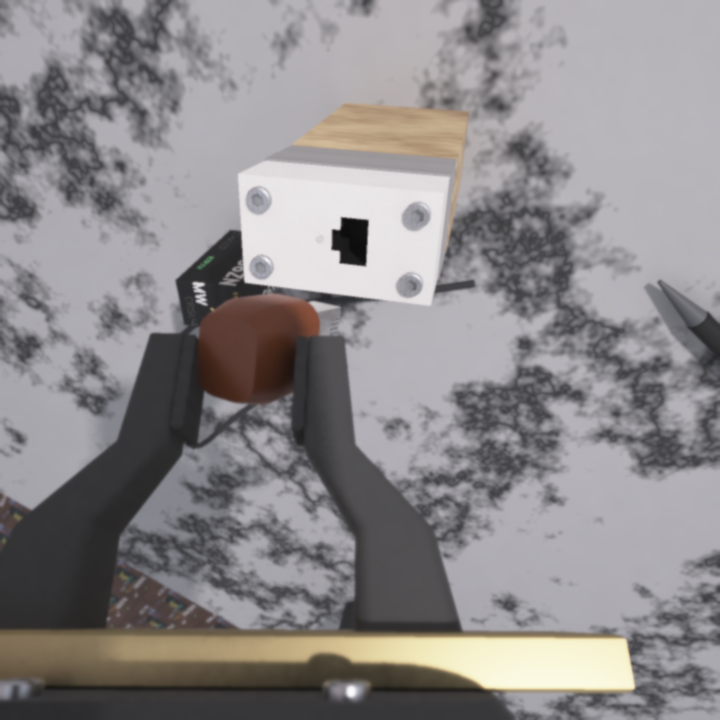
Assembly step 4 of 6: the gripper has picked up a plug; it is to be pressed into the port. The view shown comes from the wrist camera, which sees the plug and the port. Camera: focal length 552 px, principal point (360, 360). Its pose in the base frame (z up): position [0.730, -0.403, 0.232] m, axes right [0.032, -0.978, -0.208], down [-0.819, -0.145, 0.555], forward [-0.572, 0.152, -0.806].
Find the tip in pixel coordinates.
(324, 330)

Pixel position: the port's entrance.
(353, 242)

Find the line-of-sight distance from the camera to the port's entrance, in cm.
14.2 cm

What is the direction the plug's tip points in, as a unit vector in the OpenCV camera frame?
[0.42, -0.18, 0.89]

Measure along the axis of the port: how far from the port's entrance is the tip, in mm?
31.1 mm

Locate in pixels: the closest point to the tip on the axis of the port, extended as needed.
(320, 287)

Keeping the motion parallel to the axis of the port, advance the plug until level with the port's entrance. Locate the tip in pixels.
(355, 279)

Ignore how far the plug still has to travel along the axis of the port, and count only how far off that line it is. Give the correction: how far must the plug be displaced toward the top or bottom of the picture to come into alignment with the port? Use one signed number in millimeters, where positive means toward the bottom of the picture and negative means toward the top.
-9.8 mm

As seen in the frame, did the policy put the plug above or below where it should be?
Below

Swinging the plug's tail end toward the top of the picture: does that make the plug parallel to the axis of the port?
no

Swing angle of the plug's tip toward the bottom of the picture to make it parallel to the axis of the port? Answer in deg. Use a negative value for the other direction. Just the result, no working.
-16

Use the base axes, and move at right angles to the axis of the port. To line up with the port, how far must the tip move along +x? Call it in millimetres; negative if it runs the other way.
9.7

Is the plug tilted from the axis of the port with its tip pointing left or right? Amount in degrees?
14° right

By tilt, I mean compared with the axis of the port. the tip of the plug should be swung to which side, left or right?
left

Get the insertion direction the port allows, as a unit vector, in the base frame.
[-0.09, 0.00, -1.00]

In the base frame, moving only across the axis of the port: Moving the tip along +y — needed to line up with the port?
yes

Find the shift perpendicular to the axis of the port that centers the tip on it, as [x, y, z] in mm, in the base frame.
[9.7, 0.9, -0.9]
